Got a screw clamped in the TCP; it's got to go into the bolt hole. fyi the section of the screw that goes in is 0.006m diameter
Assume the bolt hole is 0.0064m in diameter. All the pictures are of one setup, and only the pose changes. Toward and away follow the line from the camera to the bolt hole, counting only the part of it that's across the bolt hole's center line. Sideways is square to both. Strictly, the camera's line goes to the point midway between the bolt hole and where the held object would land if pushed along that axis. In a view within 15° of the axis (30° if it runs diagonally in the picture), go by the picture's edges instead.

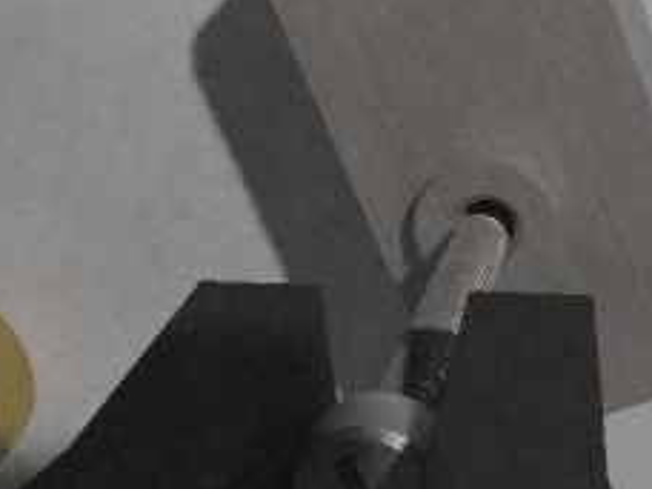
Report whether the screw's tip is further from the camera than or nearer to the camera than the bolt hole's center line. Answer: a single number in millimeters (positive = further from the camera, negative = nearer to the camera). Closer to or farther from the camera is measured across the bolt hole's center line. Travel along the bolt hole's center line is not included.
0

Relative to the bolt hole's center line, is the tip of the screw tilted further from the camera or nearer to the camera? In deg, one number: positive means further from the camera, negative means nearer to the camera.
0

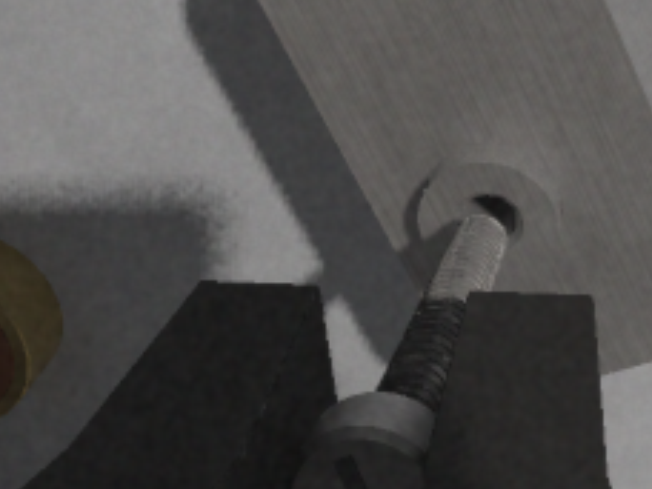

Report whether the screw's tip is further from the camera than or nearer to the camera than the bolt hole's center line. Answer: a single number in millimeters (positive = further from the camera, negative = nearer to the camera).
-1

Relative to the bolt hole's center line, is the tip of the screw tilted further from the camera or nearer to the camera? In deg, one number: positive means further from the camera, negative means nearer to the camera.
11

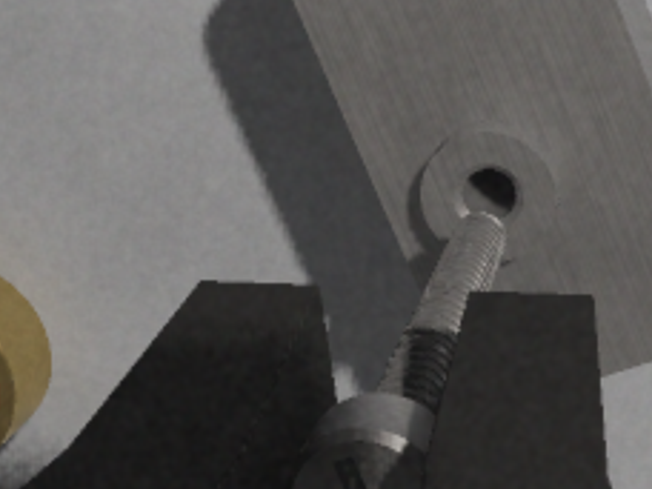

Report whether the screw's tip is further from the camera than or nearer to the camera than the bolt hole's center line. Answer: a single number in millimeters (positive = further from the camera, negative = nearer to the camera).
1

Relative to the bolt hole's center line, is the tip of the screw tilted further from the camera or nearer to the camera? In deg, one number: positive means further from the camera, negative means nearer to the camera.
0

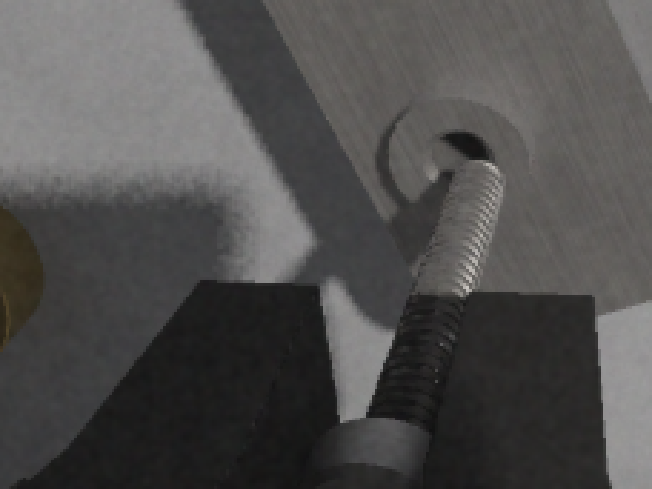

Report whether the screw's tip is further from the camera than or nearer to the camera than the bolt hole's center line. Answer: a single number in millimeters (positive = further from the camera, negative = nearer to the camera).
-1

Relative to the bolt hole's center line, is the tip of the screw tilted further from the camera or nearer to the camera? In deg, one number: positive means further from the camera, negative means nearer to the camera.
0

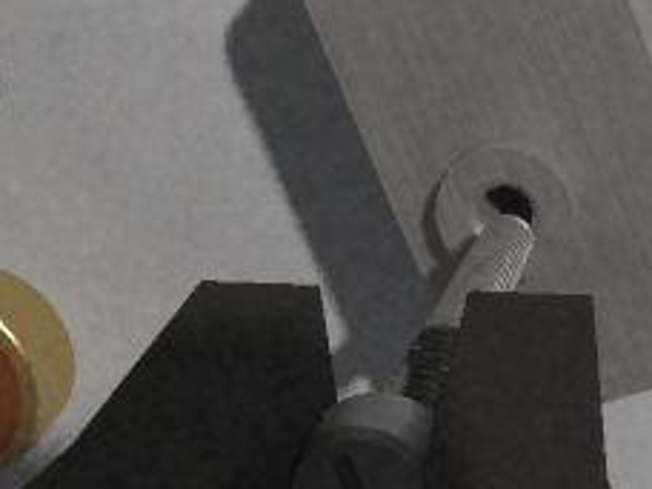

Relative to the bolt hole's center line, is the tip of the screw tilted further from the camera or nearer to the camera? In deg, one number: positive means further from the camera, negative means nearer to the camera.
-1

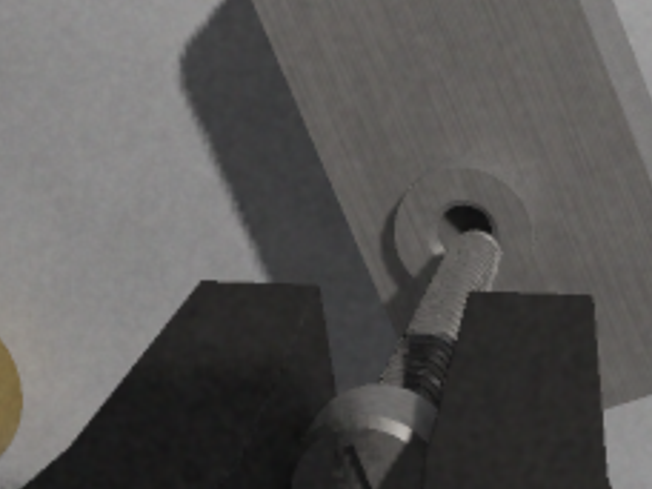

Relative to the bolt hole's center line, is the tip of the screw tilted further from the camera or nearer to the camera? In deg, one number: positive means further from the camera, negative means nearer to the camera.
2

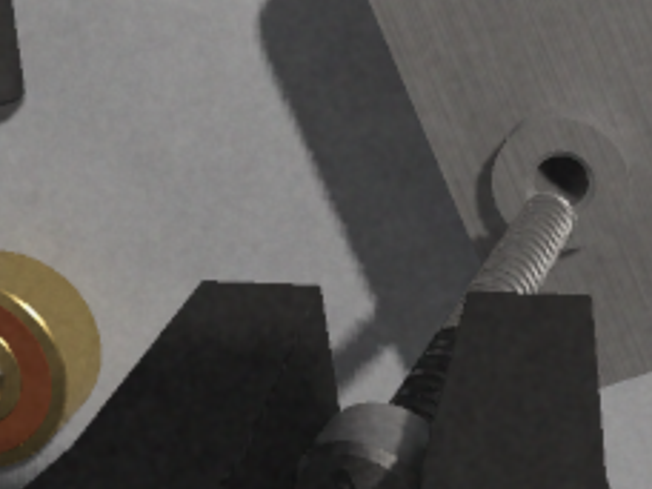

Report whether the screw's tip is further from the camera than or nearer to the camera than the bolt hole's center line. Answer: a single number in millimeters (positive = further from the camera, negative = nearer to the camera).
0

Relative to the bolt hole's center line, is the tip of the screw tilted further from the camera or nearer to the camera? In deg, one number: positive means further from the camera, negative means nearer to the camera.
-8

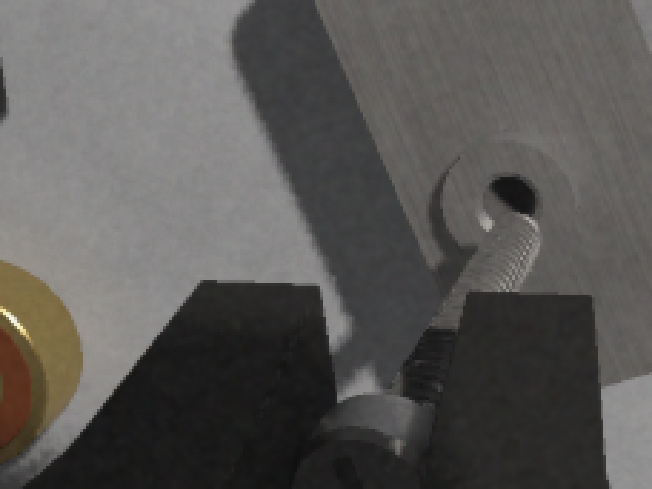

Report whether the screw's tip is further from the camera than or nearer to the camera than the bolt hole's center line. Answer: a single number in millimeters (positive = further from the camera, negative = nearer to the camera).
-2

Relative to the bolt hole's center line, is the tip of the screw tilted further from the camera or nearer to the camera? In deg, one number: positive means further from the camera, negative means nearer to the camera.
-2
